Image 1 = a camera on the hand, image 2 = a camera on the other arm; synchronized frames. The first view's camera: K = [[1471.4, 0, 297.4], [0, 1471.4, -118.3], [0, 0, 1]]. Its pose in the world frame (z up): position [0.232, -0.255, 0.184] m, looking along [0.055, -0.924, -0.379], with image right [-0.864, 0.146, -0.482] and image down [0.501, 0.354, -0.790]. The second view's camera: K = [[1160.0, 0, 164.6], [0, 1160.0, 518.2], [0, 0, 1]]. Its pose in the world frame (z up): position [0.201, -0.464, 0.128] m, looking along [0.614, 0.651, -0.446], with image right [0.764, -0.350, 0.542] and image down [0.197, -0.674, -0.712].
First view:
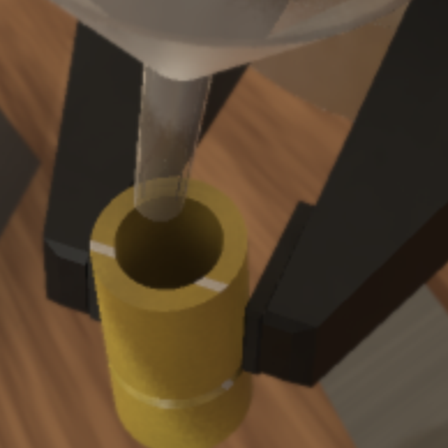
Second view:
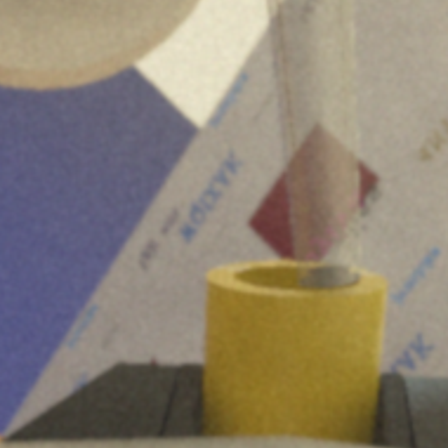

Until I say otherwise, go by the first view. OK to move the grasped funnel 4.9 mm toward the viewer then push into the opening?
Not yet. Swing the grasped funnel's rear end 9° to the left, pivoting on its tip. Then make that move, and slide it straight in.
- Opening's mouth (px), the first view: (168, 241)
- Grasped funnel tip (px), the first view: (158, 199)
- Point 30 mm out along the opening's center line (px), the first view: (149, 49)
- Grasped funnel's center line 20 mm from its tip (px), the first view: (177, 77)
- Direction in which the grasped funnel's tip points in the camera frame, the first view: [-0.15, 0.73, 0.67]
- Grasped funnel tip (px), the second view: (329, 279)
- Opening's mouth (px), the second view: (296, 277)
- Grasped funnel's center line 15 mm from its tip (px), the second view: (316, 97)
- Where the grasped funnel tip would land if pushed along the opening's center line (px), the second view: (329, 287)
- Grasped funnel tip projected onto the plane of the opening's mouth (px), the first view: (159, 203)
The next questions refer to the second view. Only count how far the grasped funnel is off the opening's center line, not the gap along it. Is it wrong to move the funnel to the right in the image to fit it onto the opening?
Yes
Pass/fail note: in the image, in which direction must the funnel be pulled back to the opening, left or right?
Left
